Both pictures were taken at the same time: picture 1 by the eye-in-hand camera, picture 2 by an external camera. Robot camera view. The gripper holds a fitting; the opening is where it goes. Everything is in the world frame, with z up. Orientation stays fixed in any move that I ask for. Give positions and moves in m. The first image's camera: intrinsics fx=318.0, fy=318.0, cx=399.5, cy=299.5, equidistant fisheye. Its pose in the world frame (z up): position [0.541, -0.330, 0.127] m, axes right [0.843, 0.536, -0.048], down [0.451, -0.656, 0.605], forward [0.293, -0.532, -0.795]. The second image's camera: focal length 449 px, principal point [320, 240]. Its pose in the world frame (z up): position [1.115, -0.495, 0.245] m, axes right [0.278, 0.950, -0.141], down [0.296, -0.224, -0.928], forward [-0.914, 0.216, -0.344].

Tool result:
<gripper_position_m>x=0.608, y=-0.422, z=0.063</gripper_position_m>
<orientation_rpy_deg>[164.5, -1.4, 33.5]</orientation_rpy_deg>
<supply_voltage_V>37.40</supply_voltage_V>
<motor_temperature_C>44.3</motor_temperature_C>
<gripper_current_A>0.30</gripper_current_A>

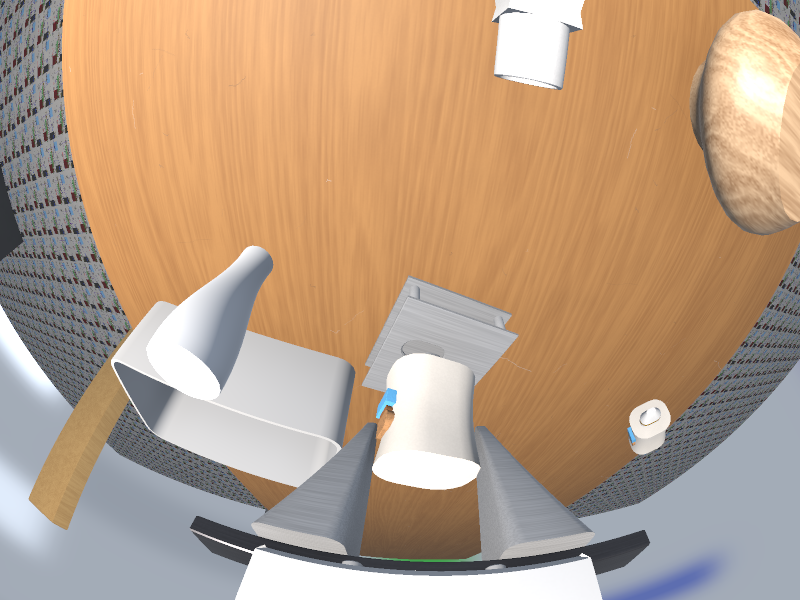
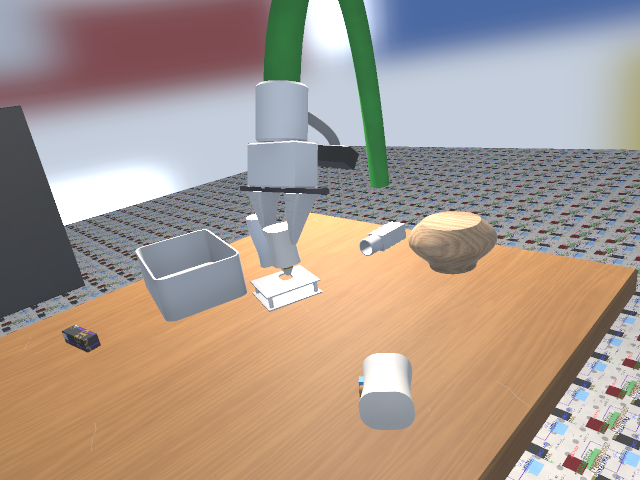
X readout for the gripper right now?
0.608
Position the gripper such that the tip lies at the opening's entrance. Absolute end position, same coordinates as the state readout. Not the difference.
x=0.605, y=-0.425, z=0.059
